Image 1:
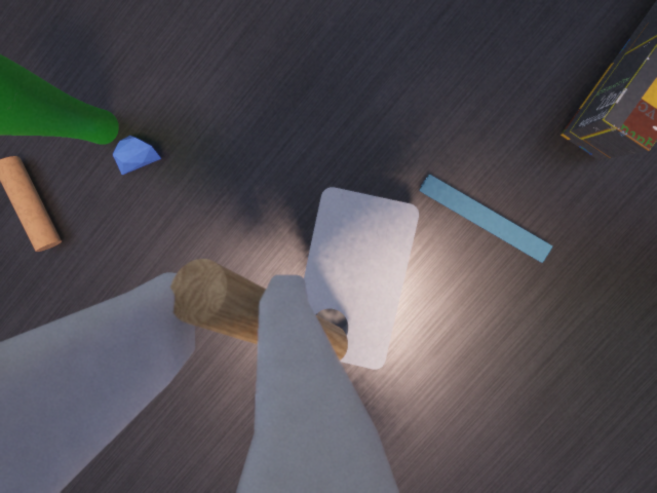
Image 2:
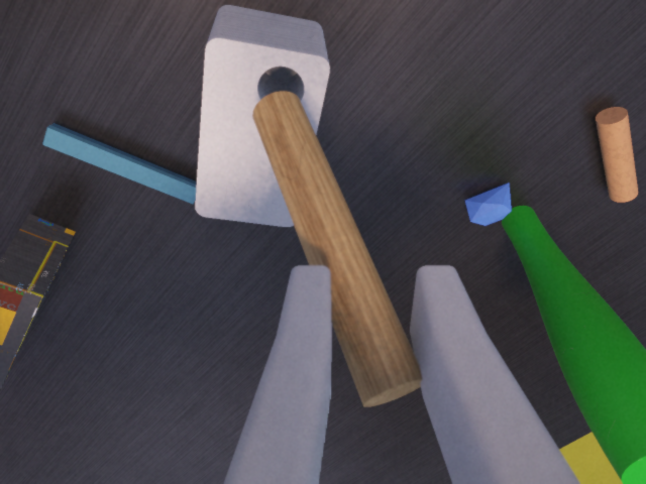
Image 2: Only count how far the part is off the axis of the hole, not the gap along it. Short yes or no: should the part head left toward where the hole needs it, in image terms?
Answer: No
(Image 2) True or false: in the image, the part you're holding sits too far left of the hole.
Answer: True
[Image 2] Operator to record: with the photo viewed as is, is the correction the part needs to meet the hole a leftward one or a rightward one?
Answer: Rightward
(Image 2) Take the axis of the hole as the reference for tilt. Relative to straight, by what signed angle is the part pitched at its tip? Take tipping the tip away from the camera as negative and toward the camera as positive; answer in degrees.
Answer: +21°
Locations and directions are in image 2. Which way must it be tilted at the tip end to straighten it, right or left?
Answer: right
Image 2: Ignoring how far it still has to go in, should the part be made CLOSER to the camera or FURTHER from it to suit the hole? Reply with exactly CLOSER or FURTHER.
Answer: FURTHER
